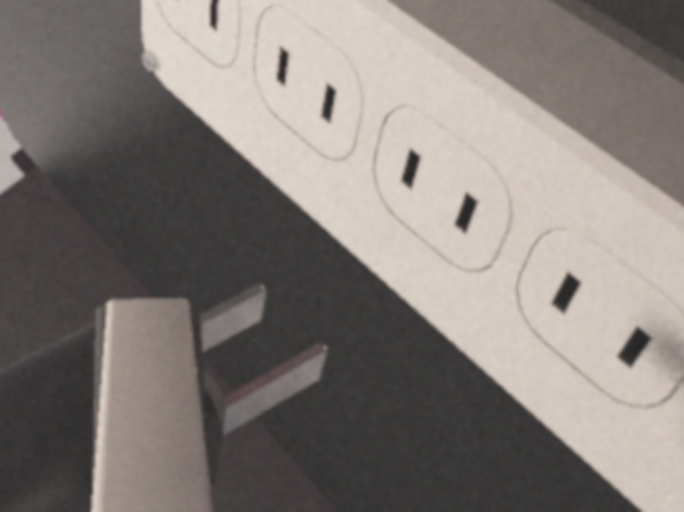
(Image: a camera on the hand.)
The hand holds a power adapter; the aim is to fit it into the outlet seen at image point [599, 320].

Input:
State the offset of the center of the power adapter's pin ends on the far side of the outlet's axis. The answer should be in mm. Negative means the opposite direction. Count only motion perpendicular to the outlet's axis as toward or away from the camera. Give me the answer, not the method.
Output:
0.1
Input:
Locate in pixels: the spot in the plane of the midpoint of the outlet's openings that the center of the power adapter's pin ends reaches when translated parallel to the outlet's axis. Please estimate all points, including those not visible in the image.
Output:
(512, 197)
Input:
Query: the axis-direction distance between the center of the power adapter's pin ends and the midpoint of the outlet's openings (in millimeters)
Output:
43.2
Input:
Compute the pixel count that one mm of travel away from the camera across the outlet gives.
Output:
5.0
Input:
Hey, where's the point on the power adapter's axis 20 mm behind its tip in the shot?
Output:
(172, 395)
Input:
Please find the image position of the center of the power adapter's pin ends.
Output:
(290, 329)
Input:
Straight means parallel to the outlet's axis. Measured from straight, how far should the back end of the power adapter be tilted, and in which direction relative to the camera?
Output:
2.2°, away from the camera
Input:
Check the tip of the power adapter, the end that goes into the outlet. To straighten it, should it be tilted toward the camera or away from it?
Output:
Toward the camera
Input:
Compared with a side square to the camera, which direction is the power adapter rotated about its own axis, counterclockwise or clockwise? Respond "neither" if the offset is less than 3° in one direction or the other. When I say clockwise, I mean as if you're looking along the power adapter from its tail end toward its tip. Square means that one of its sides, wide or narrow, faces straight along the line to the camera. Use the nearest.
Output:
counterclockwise
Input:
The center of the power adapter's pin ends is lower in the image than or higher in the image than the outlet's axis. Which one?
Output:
higher
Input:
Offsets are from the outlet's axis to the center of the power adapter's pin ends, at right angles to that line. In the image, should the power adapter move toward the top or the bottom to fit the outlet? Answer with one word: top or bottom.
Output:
bottom
